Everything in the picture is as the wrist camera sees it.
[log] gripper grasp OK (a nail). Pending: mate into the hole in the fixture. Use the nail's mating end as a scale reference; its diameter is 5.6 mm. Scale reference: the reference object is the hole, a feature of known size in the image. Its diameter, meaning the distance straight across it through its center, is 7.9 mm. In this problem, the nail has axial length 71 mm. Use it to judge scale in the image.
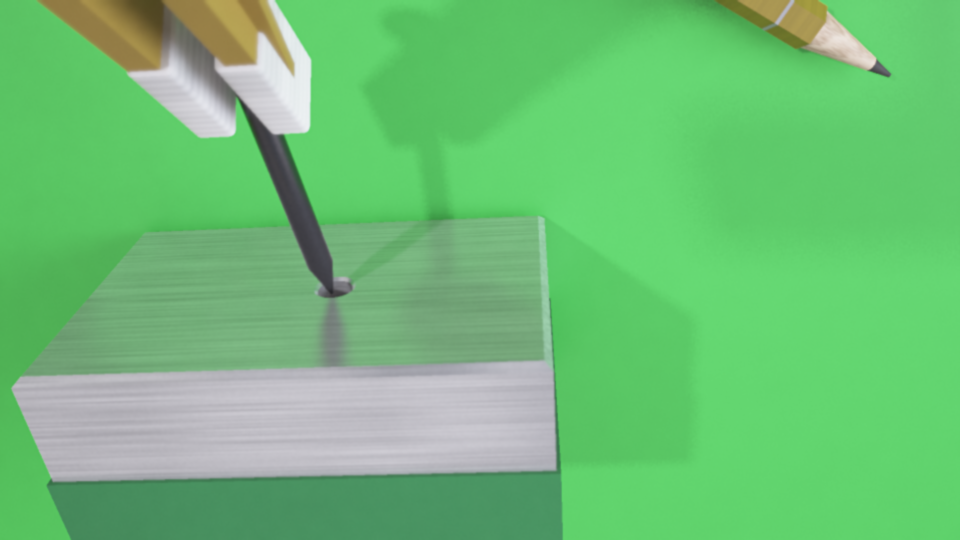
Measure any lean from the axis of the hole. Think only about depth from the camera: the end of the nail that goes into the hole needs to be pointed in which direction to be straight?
Toward the camera

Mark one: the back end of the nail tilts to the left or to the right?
left

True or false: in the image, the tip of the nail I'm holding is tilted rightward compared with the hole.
True

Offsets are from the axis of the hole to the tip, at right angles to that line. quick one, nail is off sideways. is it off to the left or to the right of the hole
to the left

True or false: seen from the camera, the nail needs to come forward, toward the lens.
False

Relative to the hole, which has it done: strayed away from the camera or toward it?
toward
